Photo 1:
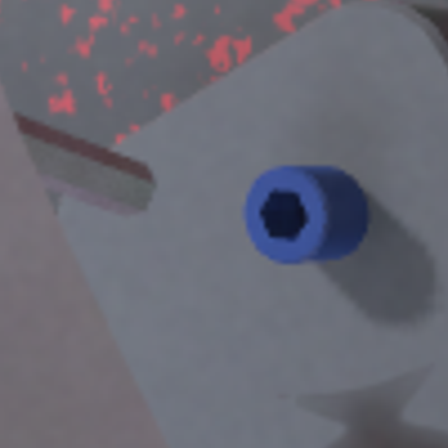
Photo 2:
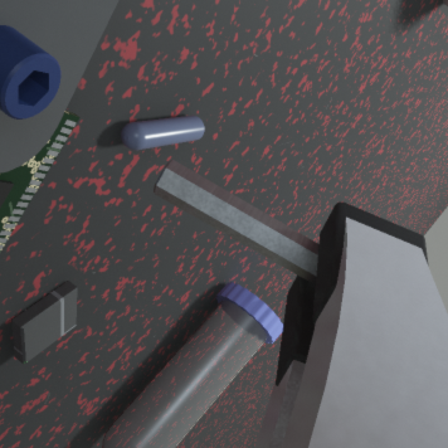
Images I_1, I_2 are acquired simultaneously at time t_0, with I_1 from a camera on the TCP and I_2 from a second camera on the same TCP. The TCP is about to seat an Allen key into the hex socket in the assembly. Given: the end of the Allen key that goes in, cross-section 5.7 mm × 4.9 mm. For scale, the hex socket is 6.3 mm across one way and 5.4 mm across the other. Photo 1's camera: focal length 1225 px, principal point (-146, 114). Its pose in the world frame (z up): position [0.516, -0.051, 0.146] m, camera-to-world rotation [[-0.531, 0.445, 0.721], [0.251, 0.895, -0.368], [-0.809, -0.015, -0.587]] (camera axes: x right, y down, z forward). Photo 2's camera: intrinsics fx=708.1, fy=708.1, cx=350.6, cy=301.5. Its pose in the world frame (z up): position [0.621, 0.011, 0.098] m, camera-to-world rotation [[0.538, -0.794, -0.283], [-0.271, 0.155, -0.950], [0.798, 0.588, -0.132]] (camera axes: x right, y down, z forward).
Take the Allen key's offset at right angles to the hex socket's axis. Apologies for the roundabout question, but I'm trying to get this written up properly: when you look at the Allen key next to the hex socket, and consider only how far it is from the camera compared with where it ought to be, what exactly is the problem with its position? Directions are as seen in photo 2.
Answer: It's too far from the camera

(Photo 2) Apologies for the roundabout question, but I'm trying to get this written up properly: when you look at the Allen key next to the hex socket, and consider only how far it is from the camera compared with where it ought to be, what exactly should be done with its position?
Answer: Move it closer to the camera

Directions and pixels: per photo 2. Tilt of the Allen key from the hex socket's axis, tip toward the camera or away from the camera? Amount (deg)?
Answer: Toward, 19 deg

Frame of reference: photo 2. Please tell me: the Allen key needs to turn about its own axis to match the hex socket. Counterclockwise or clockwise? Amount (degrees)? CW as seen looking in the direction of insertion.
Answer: Clockwise, 18 deg

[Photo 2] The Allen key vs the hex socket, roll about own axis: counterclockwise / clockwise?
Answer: Counterclockwise
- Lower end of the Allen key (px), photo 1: (139, 192)
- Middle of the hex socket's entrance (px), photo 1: (283, 215)
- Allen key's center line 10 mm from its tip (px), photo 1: (59, 162)
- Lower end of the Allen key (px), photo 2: (161, 175)
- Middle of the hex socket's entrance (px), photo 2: (33, 88)
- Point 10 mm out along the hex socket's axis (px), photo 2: (86, 127)
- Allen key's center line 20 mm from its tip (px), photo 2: (282, 244)
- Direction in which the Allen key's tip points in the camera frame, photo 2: [-0.85, -0.48, -0.20]
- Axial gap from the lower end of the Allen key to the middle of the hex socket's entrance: 2.19 cm
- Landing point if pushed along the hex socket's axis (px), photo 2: (48, 92)
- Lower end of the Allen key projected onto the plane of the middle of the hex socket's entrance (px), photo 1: (273, 187)

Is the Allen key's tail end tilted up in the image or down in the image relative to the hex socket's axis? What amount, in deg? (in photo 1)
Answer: Up, 18 deg

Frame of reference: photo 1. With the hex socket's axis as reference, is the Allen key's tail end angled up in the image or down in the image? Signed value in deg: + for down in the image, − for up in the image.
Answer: -18
